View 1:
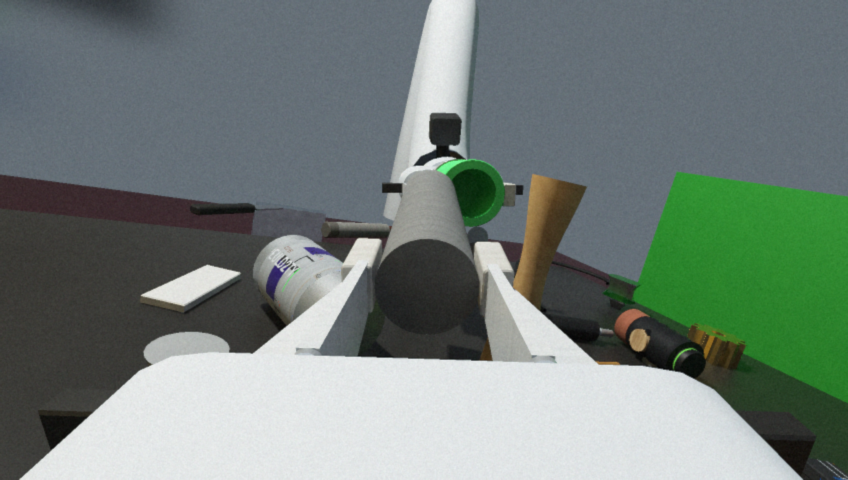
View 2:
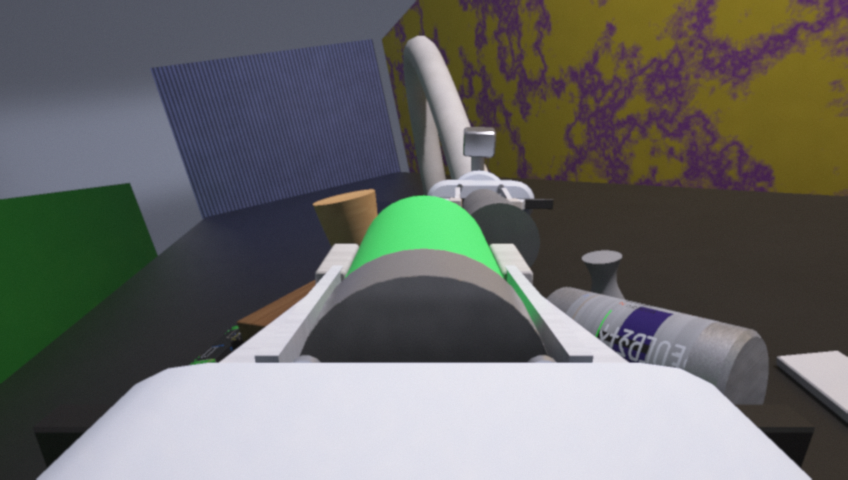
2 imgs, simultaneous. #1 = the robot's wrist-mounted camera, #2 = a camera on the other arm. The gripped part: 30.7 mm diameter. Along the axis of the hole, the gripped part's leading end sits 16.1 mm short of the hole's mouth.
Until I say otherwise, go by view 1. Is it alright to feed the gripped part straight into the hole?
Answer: Not yet. Swing the gripped part's back end 6° right and 8° toward the top of the picture, pivoting on its tip. Move the gripped part 28.8 mm right. Then push it straight in.
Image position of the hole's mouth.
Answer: (472, 193)
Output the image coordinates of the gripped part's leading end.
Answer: (429, 195)
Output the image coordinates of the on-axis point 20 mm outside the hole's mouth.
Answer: (478, 195)
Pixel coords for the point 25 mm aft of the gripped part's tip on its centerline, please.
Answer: (429, 204)
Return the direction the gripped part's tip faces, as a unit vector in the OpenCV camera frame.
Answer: [0.02, -0.31, 0.95]
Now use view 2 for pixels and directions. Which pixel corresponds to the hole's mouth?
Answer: (424, 256)
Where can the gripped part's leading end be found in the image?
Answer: (499, 243)
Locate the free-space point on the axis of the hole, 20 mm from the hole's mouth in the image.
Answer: (424, 239)
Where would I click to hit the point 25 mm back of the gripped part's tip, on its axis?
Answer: (494, 233)
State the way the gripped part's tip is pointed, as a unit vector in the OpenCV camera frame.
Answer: [-0.10, 0.16, -0.98]
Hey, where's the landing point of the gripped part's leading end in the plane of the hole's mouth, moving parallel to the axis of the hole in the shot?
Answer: (507, 257)
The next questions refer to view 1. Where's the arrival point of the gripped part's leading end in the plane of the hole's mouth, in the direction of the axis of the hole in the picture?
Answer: (427, 193)
